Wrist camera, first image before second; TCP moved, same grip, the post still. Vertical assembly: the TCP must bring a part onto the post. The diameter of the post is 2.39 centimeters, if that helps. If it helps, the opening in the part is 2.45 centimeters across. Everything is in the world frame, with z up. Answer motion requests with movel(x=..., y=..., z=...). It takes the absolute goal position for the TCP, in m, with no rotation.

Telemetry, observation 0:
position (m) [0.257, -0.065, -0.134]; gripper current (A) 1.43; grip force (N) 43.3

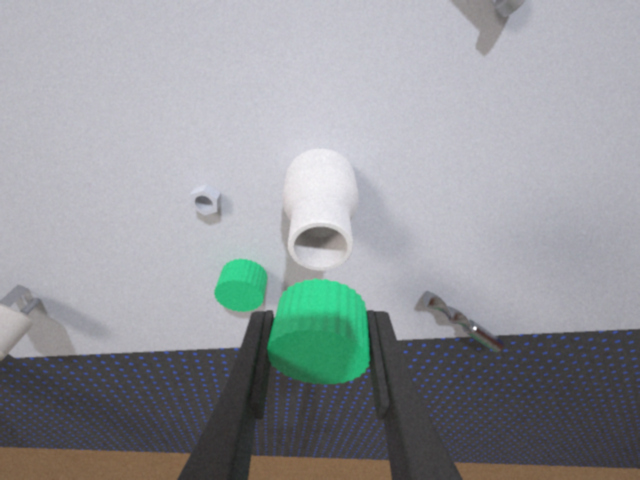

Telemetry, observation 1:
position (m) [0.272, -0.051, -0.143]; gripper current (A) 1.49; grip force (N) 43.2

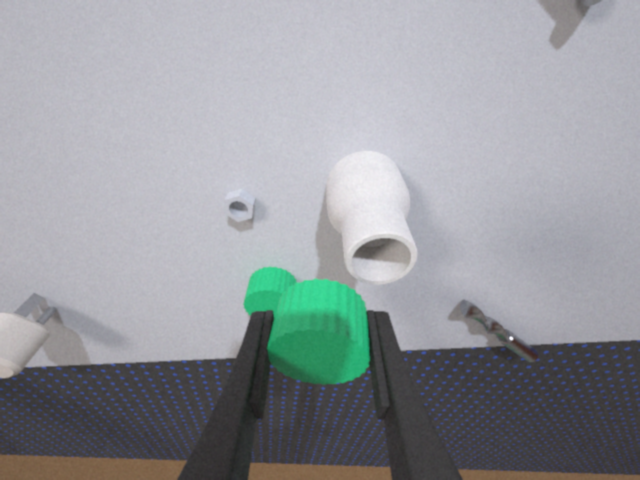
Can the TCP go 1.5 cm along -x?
movel(x=0.257, y=-0.051, z=-0.143)
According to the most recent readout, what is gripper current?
1.49 A
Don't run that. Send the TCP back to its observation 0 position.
movel(x=0.257, y=-0.065, z=-0.134)
